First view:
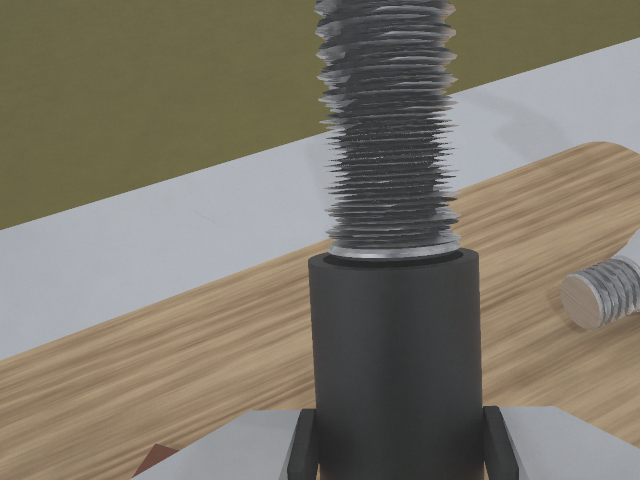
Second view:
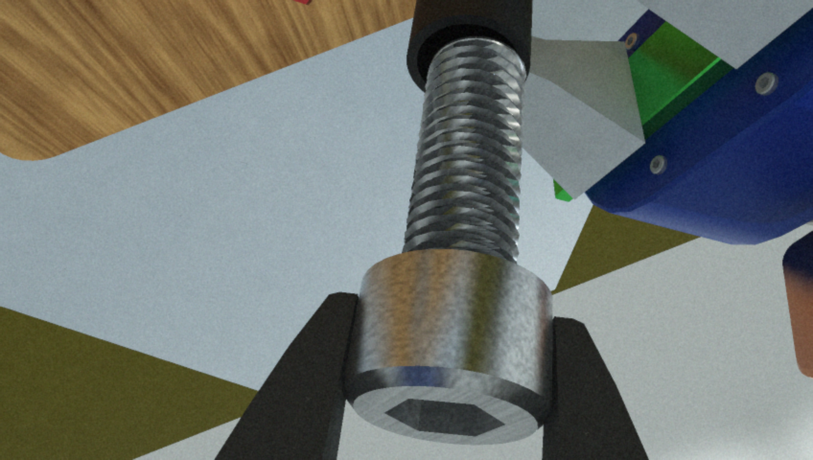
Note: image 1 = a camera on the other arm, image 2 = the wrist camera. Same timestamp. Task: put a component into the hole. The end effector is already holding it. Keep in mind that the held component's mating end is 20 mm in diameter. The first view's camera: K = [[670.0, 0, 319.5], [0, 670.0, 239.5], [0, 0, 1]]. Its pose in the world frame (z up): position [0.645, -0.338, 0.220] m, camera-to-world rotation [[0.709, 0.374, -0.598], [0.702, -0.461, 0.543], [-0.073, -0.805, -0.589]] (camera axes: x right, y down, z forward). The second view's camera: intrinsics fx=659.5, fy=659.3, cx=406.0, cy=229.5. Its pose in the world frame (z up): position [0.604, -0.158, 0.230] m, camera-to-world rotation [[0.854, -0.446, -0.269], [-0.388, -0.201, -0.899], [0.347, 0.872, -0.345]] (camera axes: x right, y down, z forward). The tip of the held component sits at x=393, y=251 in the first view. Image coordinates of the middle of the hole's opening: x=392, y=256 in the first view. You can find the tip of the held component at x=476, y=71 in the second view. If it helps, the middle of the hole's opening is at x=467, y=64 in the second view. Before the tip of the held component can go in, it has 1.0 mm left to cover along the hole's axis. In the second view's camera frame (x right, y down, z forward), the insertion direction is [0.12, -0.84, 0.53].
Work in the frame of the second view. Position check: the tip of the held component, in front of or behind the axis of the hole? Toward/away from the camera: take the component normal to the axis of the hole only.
behind
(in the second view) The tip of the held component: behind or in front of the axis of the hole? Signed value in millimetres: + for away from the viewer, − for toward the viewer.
0.6
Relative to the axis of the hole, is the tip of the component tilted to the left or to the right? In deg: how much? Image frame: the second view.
0°
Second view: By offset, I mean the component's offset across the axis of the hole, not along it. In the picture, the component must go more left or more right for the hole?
More left
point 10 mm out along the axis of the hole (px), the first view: x=389, y=189
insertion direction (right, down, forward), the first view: [0.05, 0.99, 0.12]
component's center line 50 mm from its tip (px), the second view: x=456, y=288
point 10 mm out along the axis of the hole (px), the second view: x=463, y=100
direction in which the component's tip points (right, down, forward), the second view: [0.12, -0.84, 0.53]
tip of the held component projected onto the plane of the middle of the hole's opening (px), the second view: x=477, y=67
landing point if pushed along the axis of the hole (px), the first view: x=393, y=258
